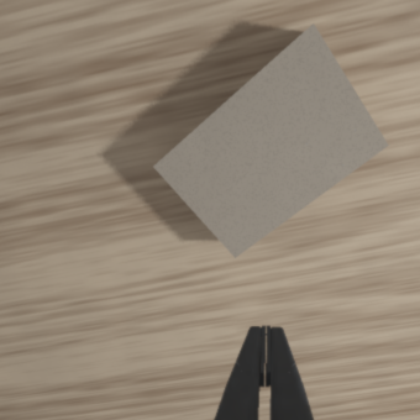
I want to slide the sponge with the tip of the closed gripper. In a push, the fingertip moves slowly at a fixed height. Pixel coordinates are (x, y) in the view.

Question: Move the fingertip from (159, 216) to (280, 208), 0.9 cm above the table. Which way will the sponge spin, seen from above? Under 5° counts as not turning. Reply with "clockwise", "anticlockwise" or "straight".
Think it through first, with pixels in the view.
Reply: In the view, it goes mostly right.
The center of mass is at (269, 152).
The push's line passes below the center of mass.
Pushing right, below the center of mass, turns it counterclockwise.
Answer: anticlockwise
